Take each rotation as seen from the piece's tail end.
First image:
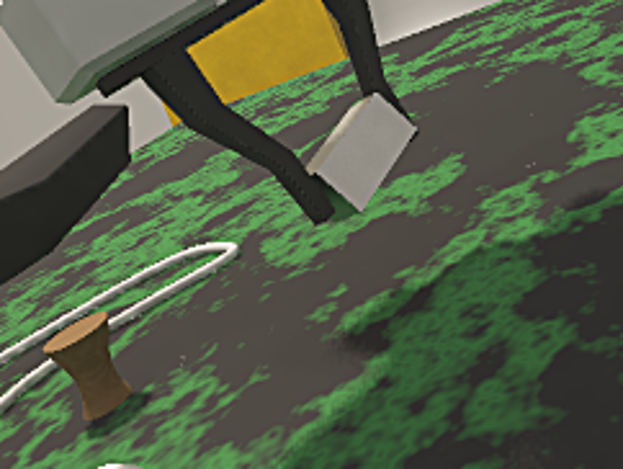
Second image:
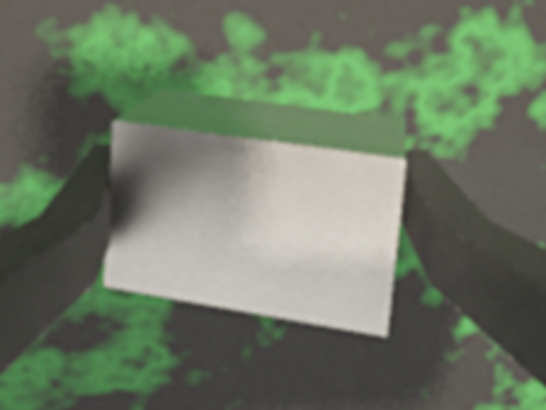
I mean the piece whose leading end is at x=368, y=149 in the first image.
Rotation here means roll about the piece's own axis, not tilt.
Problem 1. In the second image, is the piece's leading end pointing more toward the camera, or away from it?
Away

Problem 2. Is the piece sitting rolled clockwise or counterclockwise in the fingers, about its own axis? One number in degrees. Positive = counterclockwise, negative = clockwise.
-12

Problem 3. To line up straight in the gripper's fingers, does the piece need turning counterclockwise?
Yes
